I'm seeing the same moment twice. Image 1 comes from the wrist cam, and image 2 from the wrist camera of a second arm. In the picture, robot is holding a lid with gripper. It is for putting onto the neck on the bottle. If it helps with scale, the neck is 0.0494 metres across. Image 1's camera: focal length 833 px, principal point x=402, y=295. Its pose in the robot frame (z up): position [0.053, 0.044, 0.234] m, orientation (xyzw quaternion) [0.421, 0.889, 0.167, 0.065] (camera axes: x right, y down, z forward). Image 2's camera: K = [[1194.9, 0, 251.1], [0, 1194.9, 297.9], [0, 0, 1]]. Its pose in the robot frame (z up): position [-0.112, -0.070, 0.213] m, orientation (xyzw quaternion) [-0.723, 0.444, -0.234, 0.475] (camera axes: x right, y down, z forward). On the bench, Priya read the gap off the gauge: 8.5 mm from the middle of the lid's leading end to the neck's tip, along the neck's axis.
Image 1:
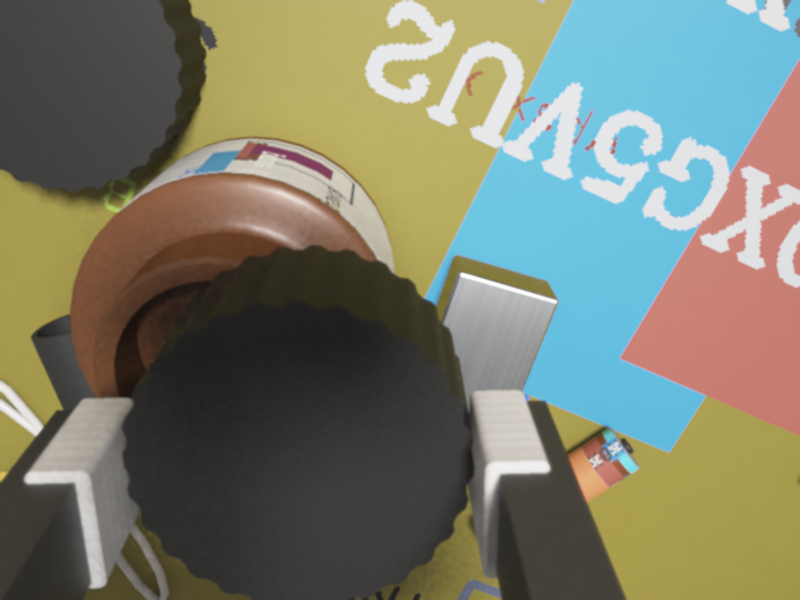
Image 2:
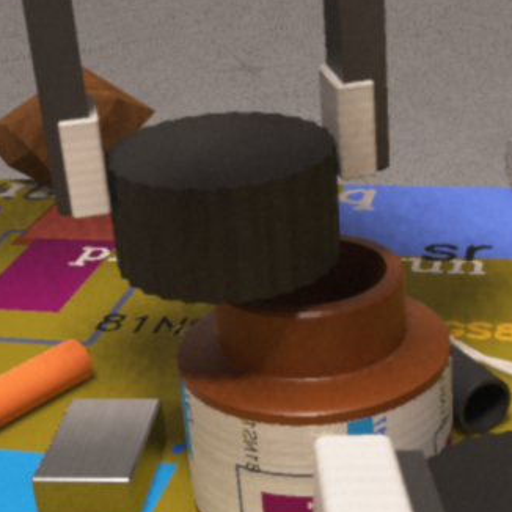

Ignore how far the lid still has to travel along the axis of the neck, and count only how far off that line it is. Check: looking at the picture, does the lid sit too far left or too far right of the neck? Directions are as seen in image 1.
Too far right
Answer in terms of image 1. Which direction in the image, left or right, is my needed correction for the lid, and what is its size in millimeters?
Left, 18.4 mm
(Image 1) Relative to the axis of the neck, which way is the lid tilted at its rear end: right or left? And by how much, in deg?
Left, 1°
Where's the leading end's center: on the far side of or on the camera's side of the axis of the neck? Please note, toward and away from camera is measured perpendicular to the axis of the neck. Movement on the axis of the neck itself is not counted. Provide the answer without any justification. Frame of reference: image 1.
Camera's side
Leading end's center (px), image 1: x=314, y=385
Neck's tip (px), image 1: x=217, y=376
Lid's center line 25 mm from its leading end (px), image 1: x=300, y=455
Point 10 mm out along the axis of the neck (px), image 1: x=207, y=400
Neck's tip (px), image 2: x=307, y=270
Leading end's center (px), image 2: x=228, y=254
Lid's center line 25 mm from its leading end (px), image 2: x=220, y=159
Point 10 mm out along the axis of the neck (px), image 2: x=305, y=234
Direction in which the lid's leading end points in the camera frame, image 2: [0.07, 0.89, 0.44]
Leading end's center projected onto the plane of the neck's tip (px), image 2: x=231, y=284
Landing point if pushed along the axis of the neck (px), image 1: x=317, y=366
